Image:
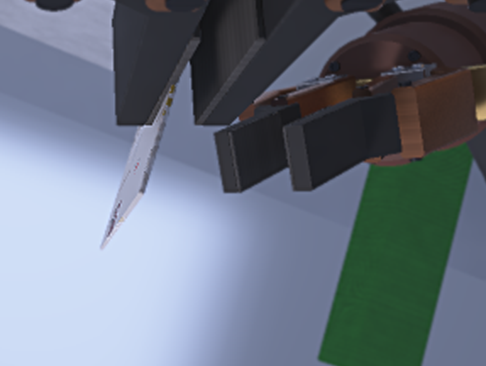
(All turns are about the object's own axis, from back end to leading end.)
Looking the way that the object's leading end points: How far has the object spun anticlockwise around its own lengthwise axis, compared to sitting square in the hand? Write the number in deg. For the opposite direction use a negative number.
-19

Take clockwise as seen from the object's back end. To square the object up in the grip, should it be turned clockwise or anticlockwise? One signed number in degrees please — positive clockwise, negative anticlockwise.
-19

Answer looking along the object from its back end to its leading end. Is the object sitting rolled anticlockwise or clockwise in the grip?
Clockwise

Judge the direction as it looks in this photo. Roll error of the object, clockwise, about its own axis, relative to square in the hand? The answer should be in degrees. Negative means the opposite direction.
19
